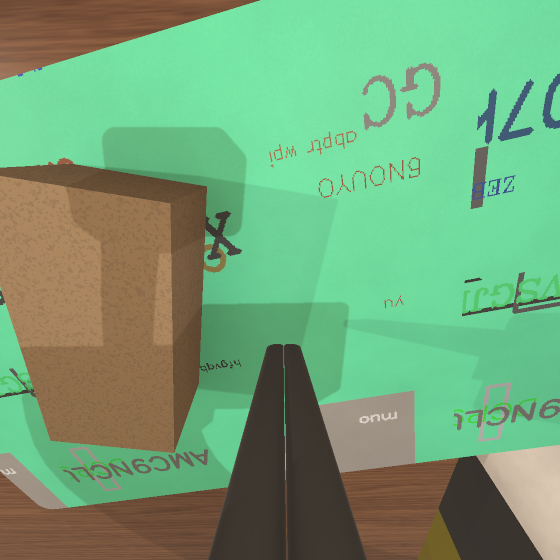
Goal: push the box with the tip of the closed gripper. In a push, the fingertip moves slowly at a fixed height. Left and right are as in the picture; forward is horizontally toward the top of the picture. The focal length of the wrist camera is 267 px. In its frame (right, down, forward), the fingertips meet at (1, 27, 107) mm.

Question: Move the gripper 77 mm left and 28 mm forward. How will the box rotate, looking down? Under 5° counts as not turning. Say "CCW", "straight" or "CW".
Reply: CCW

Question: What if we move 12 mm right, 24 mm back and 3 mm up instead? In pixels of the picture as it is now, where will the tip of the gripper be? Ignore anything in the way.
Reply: (310, 397)

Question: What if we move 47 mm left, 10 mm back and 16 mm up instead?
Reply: (154, 398)

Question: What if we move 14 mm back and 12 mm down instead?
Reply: (283, 354)

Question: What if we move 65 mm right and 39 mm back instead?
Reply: (424, 414)
